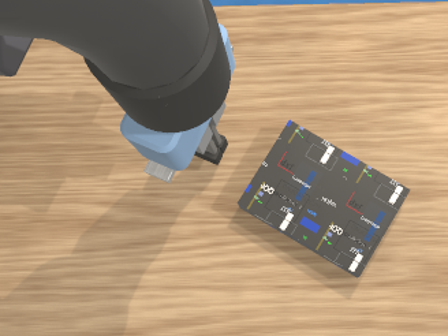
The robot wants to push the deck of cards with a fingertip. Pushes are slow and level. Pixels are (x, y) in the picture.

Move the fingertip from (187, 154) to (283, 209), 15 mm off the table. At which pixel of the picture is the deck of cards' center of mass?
(323, 199)

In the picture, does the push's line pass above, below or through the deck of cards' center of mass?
Below it

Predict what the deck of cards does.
It slides, and turns counterclockwise by about 15° (seen from above).
